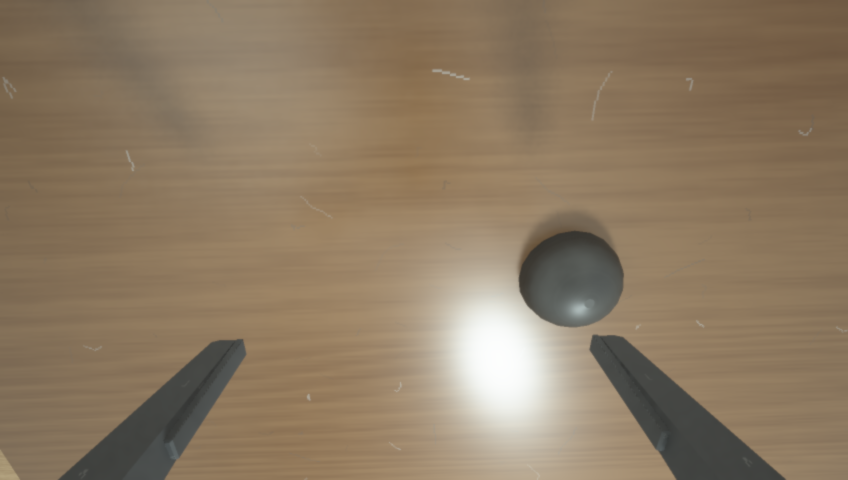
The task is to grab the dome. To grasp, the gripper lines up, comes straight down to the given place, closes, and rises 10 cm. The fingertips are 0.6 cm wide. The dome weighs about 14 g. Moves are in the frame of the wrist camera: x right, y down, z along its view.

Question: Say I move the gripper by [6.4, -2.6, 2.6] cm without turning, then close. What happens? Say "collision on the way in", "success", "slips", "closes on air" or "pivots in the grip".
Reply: closes on air
